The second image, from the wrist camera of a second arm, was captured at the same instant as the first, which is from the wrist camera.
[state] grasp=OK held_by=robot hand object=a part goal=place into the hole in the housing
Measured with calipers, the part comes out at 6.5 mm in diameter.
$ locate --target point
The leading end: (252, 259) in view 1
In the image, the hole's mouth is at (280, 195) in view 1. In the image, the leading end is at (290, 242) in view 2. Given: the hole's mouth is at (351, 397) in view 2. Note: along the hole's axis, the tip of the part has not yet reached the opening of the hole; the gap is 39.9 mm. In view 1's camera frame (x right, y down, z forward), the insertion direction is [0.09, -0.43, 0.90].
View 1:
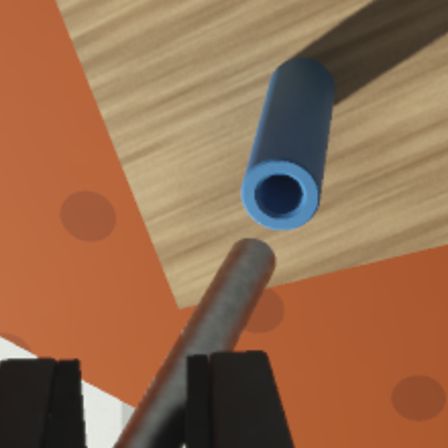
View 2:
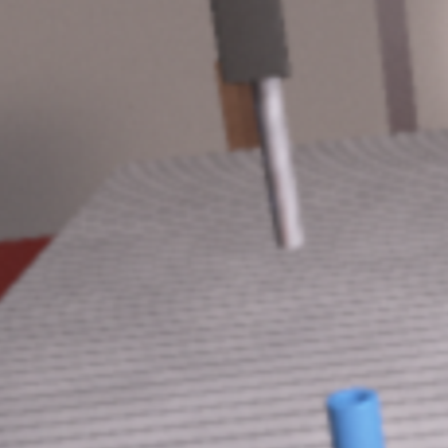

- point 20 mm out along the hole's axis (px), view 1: (269, 252)
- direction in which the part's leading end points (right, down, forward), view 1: [0.24, -0.42, 0.88]
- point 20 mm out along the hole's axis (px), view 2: (341, 319)
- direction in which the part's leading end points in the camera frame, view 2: [0.09, 0.84, 0.53]
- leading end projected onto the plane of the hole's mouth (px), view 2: (313, 402)
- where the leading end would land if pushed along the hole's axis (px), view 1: (278, 143)
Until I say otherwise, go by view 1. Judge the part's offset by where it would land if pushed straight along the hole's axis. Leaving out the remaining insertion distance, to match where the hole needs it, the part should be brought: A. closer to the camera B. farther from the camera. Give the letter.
B
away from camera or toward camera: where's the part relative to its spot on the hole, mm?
toward camera, 9.0 mm
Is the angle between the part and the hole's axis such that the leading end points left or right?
right
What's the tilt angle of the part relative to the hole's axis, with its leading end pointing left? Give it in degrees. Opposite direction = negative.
-8
